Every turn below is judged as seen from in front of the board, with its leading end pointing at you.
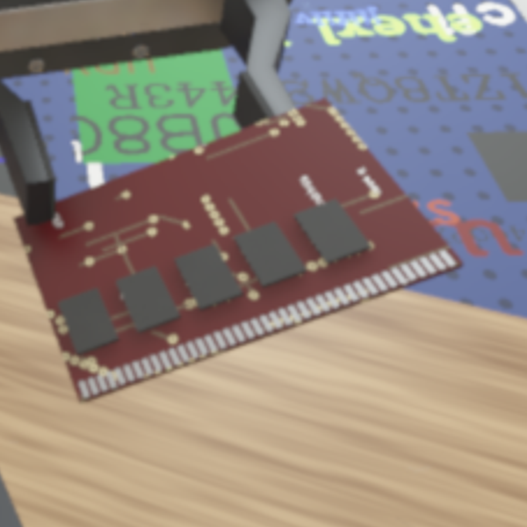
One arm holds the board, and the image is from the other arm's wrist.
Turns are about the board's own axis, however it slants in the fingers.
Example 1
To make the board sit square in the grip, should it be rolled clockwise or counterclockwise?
clockwise

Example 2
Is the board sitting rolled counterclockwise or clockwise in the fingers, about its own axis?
counterclockwise
